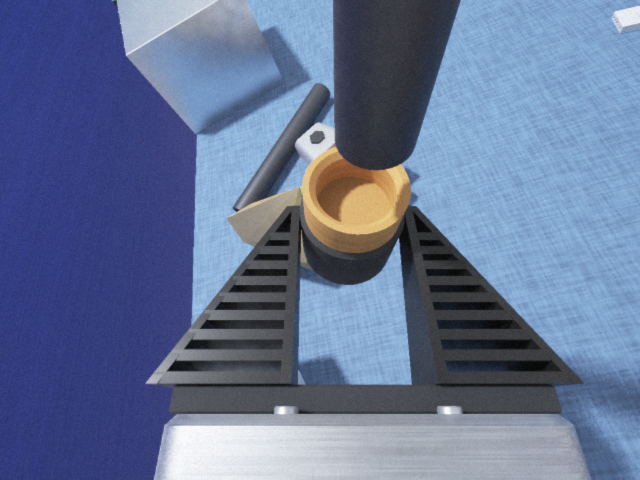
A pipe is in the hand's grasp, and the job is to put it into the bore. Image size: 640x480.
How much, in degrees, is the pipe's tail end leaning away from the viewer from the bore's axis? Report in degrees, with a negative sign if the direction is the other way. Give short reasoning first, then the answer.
If it were straight, the pipe would be seen about 44° from end-on
It's seen about 43° from end-on
Its tail end leans 44 - 43 = 1° toward the viewer, so its tip points away from the viewer
Answer: -1
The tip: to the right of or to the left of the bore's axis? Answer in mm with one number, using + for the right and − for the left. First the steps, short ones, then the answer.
Tip at (375, 137), bore at (356, 185)
Gap along the axis ≈ 19.2 mm
Pushed straight in, it lands at (364, 188)
Its miss has a component of 8.3 px to the right
Scale that way ≈ 3.67 px/mm
Offset = 8.3 / 3.67 = 2.3 mm
Answer: 2.3
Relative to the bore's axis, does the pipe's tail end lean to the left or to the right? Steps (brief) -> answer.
Tip at (375, 137)
20 mm back along its center line: (387, 50)
If it were straight, that would be at (393, 50)
The difference has a component of 5.6 px to the left
At about 6.11 px/mm, that's 5.6 / 6.11 = 0.9 mm
Its tail end leans asin(0.9 / 20) = 3° that way, so its tip points to the right
Answer: Left
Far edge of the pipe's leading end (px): (380, 108)
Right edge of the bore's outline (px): (397, 193)
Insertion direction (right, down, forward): [0.00, 0.44, 0.90]
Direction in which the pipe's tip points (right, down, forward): [0.05, 0.43, 0.90]
